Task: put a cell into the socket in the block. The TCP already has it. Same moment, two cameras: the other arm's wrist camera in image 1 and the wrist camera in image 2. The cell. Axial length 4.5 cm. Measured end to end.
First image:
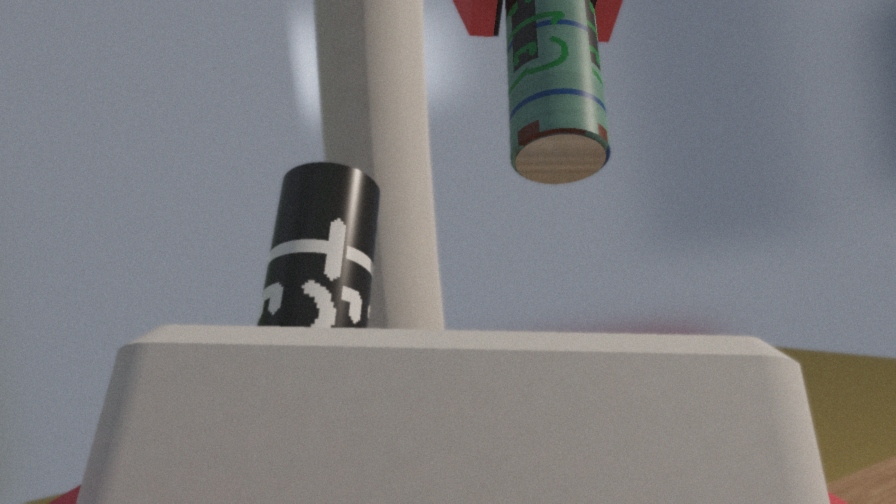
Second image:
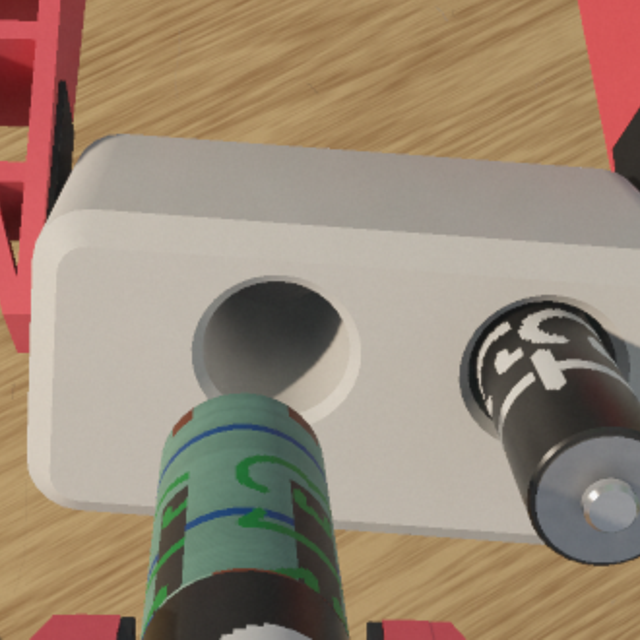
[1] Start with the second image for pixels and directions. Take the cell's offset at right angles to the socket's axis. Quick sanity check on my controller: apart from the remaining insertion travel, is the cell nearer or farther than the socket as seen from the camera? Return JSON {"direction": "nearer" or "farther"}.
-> {"direction": "nearer"}
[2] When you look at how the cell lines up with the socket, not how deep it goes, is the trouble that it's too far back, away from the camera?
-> No
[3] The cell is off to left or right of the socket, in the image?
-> Left
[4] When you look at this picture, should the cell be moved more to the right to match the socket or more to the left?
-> right
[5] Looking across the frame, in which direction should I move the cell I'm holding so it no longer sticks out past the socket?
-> To the right.
